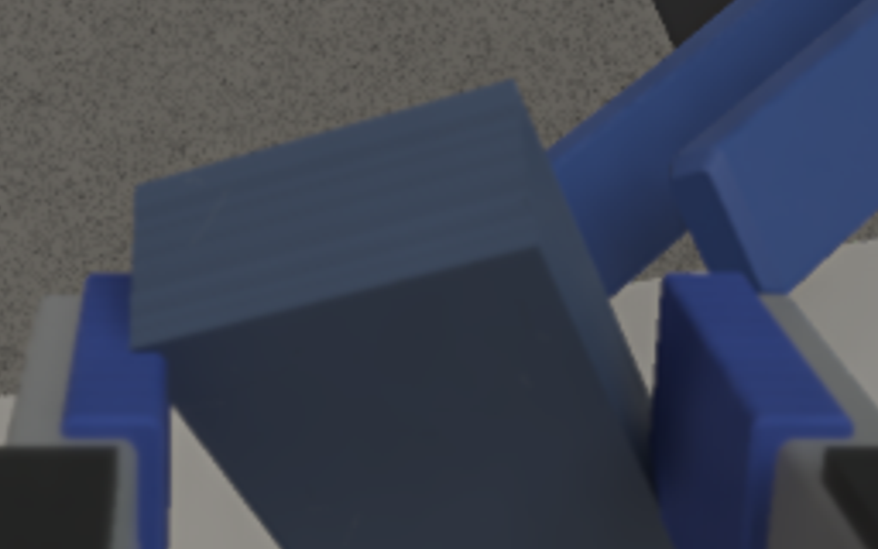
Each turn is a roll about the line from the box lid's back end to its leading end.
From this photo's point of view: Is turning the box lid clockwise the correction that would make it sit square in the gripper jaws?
yes
